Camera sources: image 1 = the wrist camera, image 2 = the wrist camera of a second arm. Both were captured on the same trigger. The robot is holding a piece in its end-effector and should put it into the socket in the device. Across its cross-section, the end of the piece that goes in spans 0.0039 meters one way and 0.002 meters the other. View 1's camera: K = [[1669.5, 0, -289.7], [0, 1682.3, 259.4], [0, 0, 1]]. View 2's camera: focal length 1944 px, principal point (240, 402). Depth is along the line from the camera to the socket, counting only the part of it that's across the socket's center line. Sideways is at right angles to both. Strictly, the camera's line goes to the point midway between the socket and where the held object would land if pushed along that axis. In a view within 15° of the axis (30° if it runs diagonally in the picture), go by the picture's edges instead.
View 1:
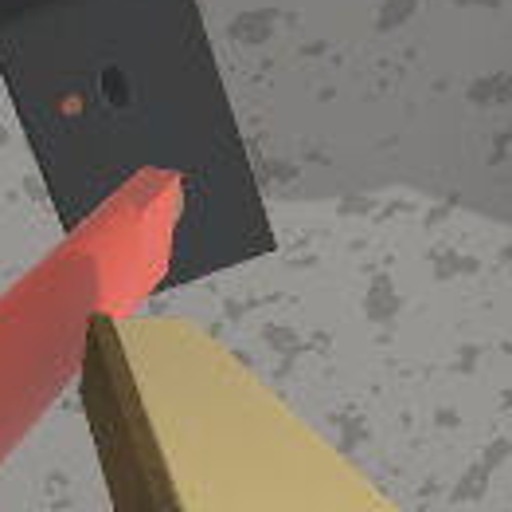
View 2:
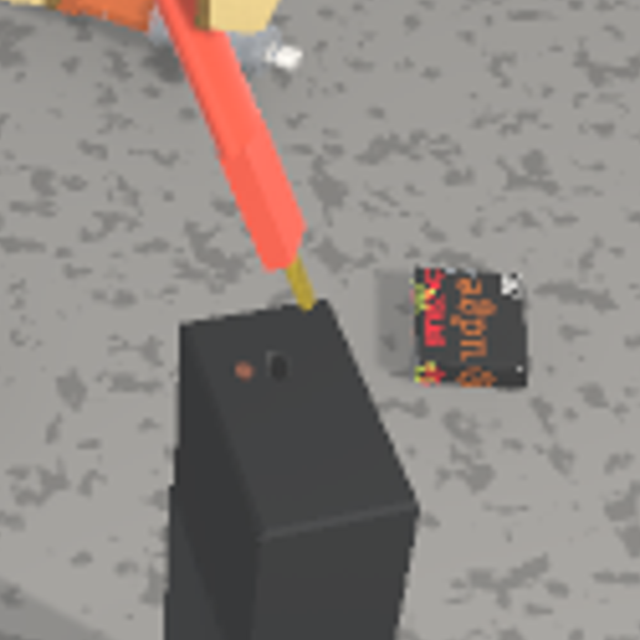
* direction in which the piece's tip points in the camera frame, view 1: [0.45, -0.25, 0.85]
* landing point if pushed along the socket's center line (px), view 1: (140, 126)
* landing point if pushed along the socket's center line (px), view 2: (299, 395)
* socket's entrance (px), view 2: (278, 366)
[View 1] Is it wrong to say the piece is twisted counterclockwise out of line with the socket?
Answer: Yes
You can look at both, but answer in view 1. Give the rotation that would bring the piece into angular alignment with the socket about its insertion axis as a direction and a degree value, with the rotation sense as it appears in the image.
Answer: anticlockwise 25 deg
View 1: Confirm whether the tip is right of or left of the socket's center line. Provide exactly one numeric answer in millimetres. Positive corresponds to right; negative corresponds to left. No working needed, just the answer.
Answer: 1
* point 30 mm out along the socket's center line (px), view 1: (186, 243)
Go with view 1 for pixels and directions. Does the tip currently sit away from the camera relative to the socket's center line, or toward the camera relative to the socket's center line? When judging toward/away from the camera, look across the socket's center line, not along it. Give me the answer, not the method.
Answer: away
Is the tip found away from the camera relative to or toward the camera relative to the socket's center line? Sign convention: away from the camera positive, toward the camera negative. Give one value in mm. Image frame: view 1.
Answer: 5
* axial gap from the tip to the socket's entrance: 15 mm
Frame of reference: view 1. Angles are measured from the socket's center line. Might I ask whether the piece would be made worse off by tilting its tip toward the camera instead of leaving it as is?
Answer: No
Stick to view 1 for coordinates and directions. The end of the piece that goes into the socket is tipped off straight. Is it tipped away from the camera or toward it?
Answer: away
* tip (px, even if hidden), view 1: (174, 200)
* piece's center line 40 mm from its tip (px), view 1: (44, 334)
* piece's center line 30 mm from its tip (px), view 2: (210, 63)
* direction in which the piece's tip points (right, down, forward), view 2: [0.36, 0.80, 0.49]
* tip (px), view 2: (308, 304)
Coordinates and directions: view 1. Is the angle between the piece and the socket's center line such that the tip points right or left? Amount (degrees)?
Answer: right, 16°
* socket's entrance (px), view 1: (114, 86)
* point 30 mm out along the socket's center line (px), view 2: (297, 171)
